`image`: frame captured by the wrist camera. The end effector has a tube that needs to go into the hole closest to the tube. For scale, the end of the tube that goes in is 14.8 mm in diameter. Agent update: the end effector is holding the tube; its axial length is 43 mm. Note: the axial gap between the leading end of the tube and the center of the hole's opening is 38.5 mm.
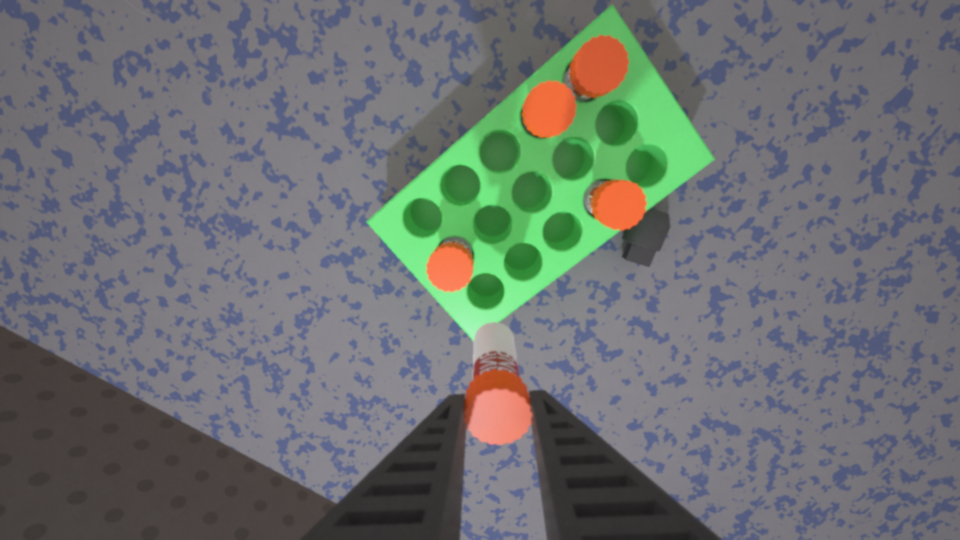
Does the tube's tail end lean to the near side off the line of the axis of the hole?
no
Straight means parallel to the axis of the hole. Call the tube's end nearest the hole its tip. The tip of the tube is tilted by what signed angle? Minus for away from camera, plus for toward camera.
+4.1°
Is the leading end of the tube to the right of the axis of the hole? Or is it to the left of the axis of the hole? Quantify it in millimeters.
right, 3.4 mm
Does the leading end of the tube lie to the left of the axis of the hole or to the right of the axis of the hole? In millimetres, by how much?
right, 3.4 mm
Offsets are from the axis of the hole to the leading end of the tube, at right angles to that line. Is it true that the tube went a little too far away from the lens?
Yes
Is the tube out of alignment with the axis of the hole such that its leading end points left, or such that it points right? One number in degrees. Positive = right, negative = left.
-1.2
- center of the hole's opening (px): (485,291)
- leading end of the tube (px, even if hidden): (493,338)
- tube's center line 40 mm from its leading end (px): (497,409)
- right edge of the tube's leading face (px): (511,338)
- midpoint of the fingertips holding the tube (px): (497,404)
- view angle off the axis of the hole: 18.4°
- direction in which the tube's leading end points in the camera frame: [0.00, -0.33, 0.94]
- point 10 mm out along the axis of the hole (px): (485,298)
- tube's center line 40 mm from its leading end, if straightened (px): (494,400)
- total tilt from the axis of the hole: 4.3°
